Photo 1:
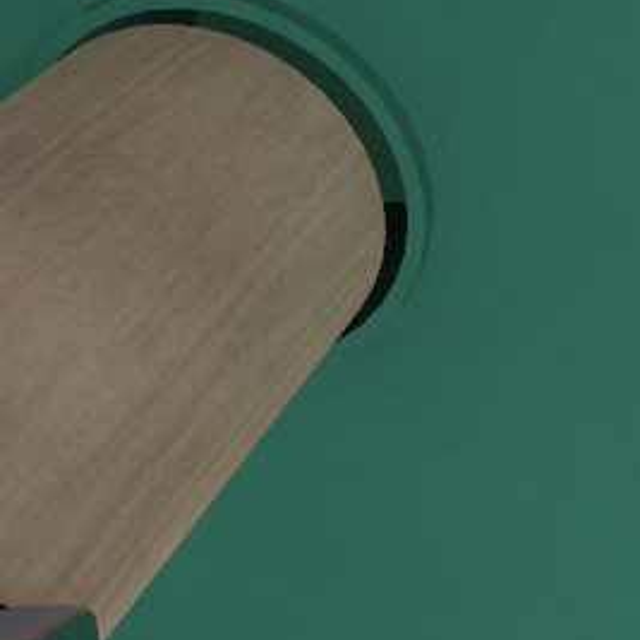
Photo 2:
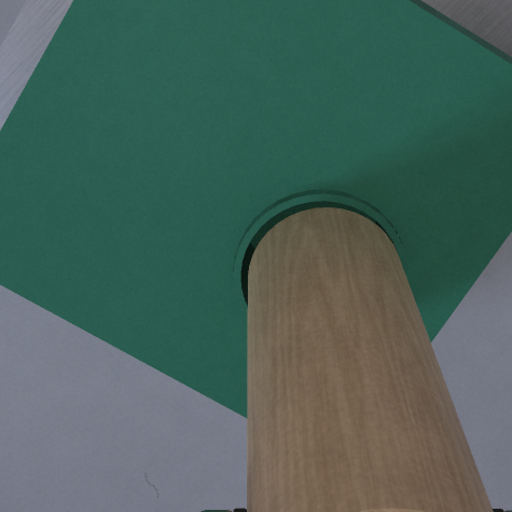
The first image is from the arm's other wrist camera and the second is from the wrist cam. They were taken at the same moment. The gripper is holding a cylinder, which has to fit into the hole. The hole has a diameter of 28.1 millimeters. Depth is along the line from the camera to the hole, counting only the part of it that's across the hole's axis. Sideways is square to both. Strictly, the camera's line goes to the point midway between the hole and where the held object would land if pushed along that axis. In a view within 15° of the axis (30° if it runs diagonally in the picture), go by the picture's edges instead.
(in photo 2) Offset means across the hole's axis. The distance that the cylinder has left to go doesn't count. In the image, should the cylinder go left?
Yes
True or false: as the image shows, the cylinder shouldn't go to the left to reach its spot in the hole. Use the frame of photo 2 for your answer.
False
